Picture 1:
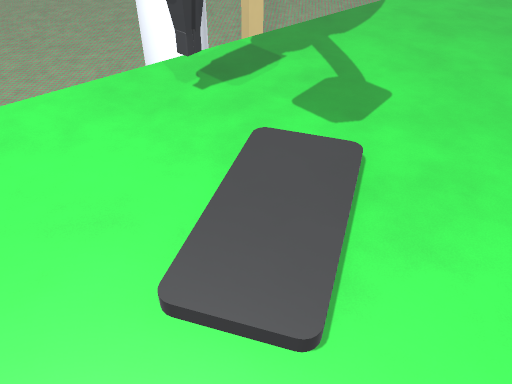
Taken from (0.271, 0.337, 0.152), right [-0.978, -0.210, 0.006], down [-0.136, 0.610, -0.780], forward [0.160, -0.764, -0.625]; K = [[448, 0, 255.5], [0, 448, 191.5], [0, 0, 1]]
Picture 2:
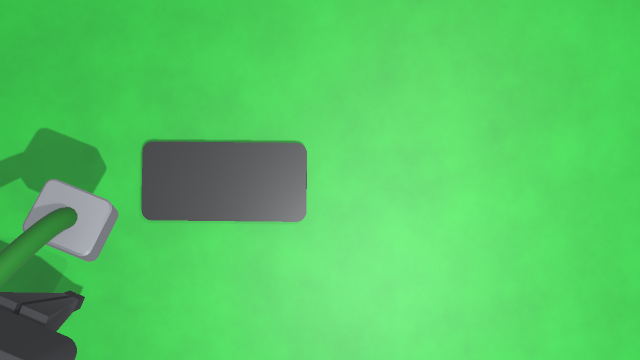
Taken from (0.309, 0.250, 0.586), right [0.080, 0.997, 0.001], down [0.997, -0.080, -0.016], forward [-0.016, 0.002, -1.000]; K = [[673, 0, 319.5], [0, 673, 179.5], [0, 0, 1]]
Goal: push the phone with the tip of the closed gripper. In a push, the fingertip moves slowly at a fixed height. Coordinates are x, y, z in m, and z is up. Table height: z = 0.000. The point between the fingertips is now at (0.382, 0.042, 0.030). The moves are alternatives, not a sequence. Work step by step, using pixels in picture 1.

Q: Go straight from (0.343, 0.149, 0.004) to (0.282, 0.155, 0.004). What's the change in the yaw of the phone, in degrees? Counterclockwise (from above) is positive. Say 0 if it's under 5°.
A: Center of mass: (278, 211)
Path: (198, 175) to (307, 197)
Looking along the push, its line passes 0.016 m left of the center of mass.
Pushing on the left turns it clockwise.
Answer: -32

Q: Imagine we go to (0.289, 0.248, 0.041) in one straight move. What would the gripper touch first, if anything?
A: Path of the gripper's tip: (189, 51) to (256, 286)
Height above the table: 0.030 m to 0.041 m
Nothing is in the way.
Answer: Nothing

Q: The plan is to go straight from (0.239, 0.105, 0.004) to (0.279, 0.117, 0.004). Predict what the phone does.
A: Center of mass: (278, 211)
Path: (389, 154) to (319, 157)
Looking along the push, its line passes 0.046 m right of the center of mass.
Pushing on the right turns it counterclockwise.
Answer: It slides, and turns counterclockwise by about 20° (seen from above).

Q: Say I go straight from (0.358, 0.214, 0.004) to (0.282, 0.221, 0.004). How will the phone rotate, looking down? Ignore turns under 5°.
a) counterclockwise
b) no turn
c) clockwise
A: Center of mass: (278, 211)
Path: (121, 255) to (288, 297)
Looking along the push, its line passes 0.051 m right of the center of mass.
Pushing on the right turns it counterclockwise.
Answer: a

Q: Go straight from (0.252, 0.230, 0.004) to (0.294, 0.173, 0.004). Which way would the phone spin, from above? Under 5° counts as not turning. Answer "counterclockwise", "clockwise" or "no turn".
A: Center of mass: (278, 211)
Path: (362, 329) to (278, 216)
Looking along the push, its line passes 0.002 m left of the center of mass.
The fingertip meets that side 48° from head-on, so it slides along it, and the force ends up left of the center of mass.
That turns it clockwise.
Answer: clockwise

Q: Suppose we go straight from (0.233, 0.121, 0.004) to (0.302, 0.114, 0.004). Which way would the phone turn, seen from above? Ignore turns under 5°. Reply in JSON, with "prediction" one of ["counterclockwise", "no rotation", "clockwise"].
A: Center of mass: (278, 211)
Path: (401, 171) to (282, 150)
Looking along the push, its line passes 0.055 m right of the center of mass.
Pushing on the right turns it counterclockwise.
Answer: {"prediction": "counterclockwise"}
